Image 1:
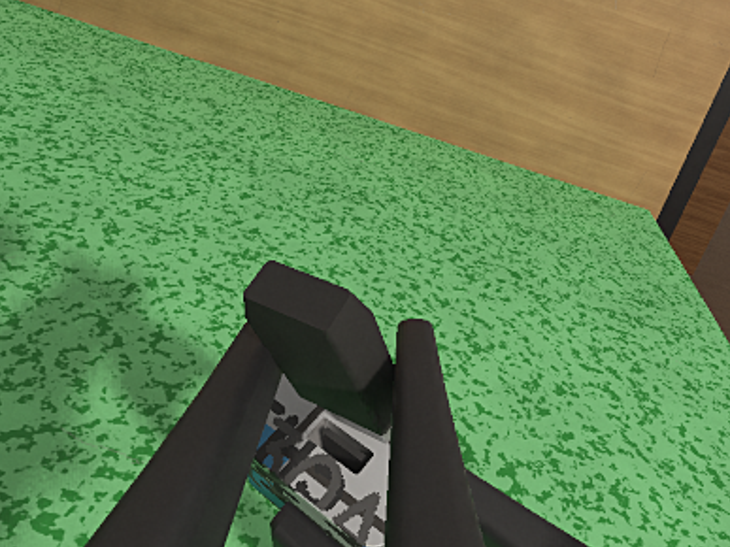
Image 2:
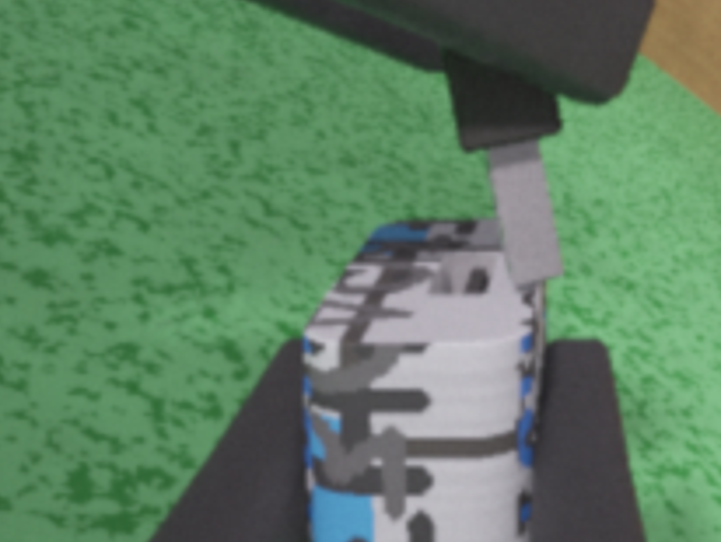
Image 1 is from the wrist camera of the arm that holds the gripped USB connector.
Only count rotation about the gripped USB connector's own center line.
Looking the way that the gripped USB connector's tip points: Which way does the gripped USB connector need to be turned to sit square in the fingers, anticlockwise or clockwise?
Anticlockwise
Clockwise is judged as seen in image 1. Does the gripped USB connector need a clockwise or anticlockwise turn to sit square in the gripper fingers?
Anticlockwise
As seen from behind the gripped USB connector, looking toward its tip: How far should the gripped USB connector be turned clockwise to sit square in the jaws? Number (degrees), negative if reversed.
-28
